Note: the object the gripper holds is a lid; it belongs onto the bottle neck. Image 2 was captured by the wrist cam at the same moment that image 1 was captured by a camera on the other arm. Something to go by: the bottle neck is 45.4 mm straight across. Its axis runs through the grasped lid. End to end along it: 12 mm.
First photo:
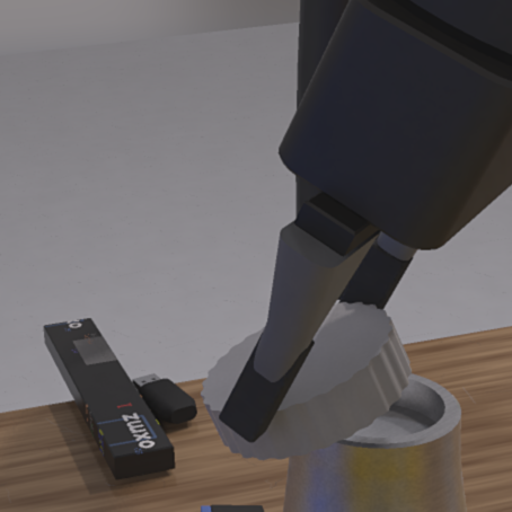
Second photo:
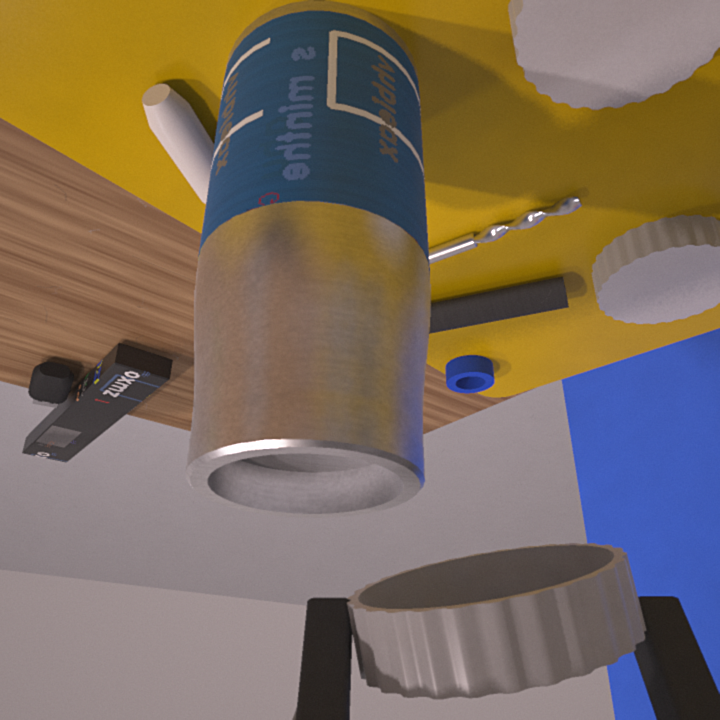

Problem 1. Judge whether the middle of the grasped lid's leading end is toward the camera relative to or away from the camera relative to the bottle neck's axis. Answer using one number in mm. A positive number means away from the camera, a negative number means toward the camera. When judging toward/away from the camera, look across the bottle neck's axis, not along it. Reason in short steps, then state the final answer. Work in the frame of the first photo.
The first photo: leading end at [314, 398], bottle neck at [373, 403]
The second photo: leading end at [482, 573], bottle neck at [306, 487]
Let g be the gap along the axis, d the offset away from the first photo's camera, and s the offset to the right in the first photo
s ≈ -15.1 mm
In the first photo it looks 0.6 mm out along the axis: 0.89 g + 0.46 d + 0.01 s = 0.6
In the second photo it looks 32.4 mm across the axis (right is positive): -0.85 d - 0.52 s = 32.4
Solving: g = 15.8 mm, d = -28.9 mm
=> -28.9
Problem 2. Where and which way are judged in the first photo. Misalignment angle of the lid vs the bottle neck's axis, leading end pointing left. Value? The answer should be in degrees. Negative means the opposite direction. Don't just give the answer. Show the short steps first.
Leading end at [314, 398]
10 mm back along its center line: [298, 364]
If it were straight, that would be at [313, 361]
The difference has a component of 15.1 px left
At about 4.14 px/mm, that's 15.1 / 4.14 = 3.6 mm
Its back end leans asin(3.6 / 10) = 21° that way, so its leading end points right
=> -21
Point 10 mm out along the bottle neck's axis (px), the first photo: [373, 369]
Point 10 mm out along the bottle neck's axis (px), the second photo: [304, 540]
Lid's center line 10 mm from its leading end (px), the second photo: [494, 630]
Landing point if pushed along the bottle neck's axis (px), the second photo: [475, 488]
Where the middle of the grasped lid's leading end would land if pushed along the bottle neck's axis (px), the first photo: [315, 455]
